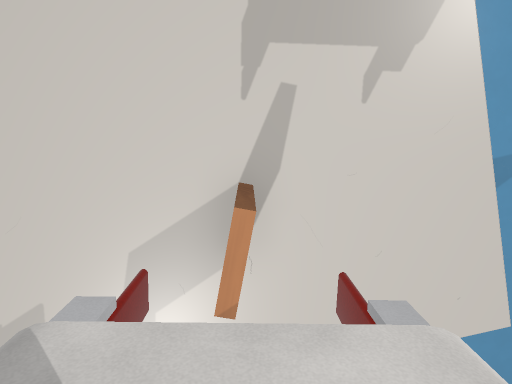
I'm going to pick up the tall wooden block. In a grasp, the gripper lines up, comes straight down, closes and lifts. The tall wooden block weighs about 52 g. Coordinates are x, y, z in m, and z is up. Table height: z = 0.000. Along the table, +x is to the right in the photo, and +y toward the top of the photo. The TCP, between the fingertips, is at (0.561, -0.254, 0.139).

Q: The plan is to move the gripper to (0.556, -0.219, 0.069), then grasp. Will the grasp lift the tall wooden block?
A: Yes.

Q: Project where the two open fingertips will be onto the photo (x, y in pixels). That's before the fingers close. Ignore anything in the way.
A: (171, 191) and (304, 194)

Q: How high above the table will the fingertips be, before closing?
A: 0.069 m

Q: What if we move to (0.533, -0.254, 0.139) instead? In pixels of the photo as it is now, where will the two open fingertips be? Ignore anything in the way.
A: (89, 291) and (279, 294)
